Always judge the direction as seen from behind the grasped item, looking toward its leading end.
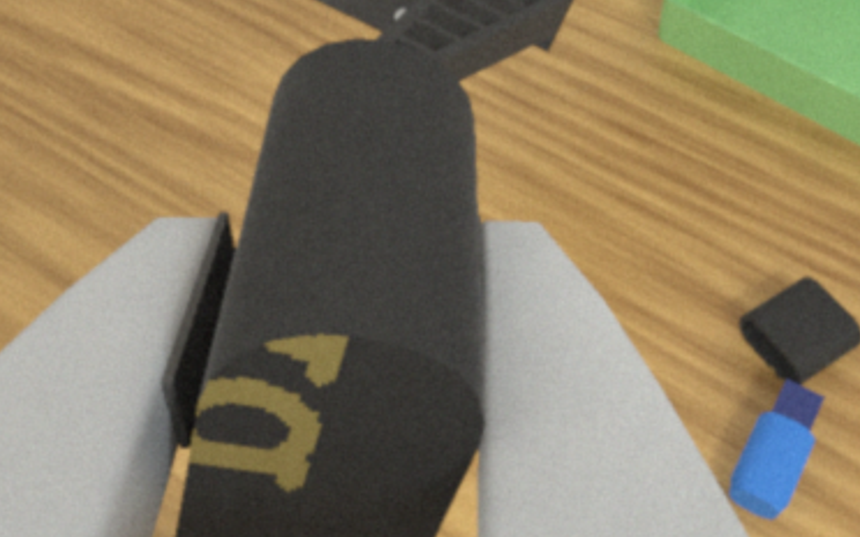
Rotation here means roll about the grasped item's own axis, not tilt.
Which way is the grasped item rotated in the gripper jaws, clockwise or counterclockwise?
clockwise
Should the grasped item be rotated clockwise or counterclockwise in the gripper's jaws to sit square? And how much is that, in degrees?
16° counterclockwise
